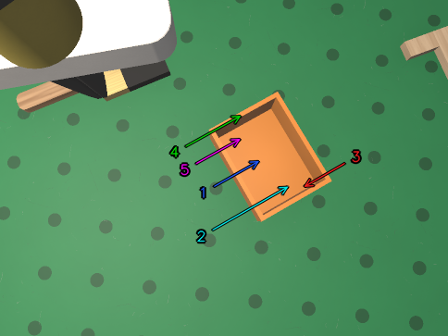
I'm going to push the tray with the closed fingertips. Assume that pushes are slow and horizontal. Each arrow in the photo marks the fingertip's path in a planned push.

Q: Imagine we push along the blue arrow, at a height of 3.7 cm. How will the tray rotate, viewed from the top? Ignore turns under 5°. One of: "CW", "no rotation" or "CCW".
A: no rotation

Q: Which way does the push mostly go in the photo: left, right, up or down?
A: right

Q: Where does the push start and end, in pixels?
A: From (214, 186) to (258, 161)
